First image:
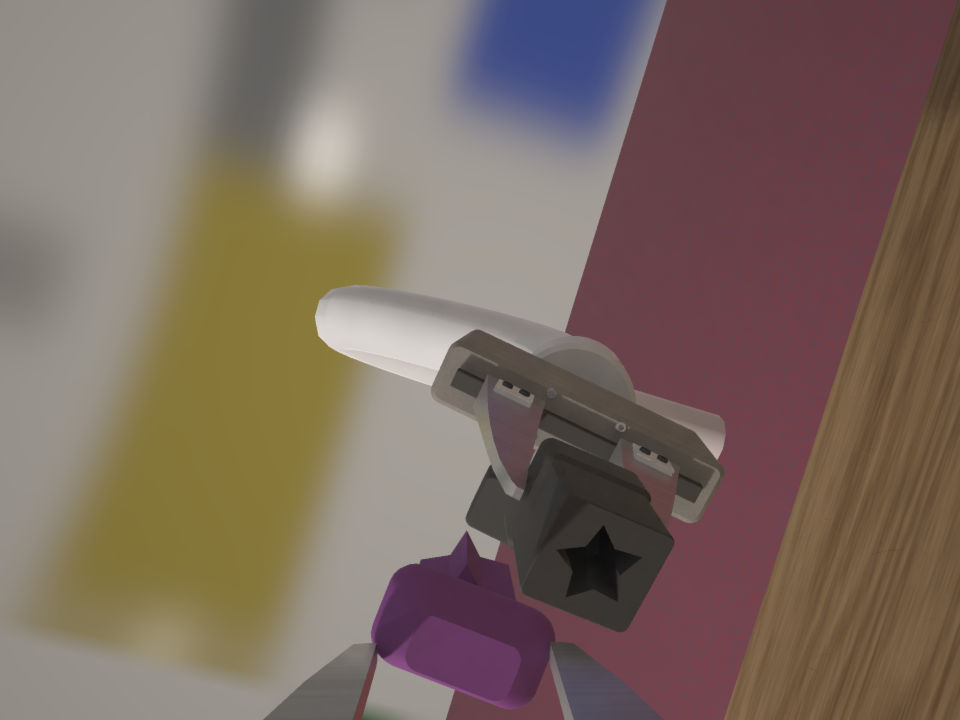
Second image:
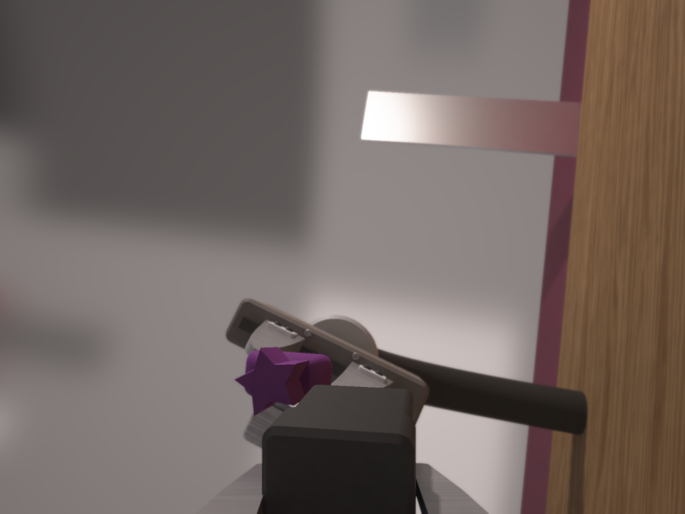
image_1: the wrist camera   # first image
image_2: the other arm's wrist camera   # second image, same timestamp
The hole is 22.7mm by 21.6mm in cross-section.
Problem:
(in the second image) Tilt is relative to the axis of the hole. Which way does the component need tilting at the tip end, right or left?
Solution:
Left

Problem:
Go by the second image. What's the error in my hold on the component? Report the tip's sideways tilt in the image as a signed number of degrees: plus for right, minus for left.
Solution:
5°

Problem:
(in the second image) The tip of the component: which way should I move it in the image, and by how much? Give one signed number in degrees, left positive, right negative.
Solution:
5°

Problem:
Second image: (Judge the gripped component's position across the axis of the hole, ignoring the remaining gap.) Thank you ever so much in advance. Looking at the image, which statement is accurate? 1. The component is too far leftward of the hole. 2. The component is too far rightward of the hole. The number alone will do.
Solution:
1

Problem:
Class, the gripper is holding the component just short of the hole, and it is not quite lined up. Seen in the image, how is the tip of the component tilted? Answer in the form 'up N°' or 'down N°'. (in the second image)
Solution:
up 10°

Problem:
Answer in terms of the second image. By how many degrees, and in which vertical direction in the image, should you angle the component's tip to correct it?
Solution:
10° down

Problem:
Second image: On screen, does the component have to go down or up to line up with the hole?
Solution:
Down

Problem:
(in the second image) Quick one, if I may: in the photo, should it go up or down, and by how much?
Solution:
Down, 13.9 mm
